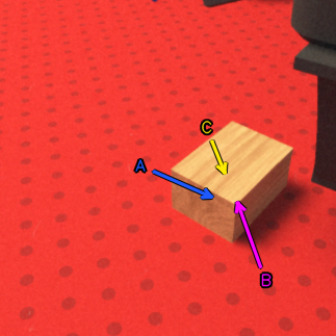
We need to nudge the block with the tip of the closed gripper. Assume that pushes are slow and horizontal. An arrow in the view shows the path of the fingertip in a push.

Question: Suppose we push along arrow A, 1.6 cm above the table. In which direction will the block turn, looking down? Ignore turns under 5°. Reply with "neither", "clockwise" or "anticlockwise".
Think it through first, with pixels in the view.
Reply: The push goes from (154, 171) to (211, 196).
In the view, it goes mostly right.
The center of mass is at (232, 177).
The push's line passes below the center of mass.
Pushing right, below the center of mass, turns it counterclockwise.
Answer: anticlockwise
